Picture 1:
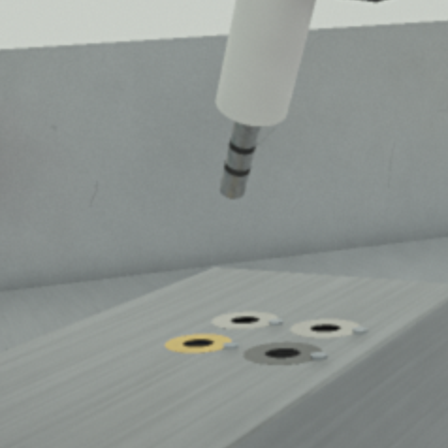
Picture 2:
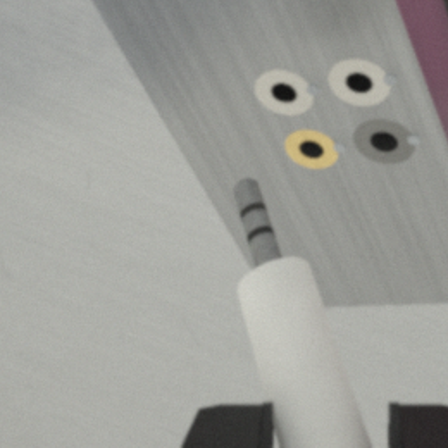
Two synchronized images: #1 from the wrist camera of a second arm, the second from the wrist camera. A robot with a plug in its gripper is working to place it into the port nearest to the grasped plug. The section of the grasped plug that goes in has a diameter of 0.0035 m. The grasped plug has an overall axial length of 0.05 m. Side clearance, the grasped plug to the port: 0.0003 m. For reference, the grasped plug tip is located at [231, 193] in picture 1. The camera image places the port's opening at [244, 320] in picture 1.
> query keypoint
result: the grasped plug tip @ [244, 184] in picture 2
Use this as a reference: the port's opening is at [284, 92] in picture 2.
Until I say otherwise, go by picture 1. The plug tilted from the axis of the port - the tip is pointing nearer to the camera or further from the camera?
further
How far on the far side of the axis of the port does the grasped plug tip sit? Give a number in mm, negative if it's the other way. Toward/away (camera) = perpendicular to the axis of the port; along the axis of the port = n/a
0.6
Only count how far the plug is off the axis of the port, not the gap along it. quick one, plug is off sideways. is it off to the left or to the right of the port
to the left
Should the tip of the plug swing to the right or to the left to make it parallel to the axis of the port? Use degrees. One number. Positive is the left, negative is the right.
-13
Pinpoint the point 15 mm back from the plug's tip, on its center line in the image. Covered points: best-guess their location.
[252, 99]
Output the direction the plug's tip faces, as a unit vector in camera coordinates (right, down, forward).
[-0.13, 0.73, 0.67]
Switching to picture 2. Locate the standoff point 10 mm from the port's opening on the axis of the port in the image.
[267, 141]
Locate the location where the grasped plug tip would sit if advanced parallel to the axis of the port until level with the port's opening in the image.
[277, 93]
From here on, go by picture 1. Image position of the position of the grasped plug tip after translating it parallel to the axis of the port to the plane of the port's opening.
[237, 319]
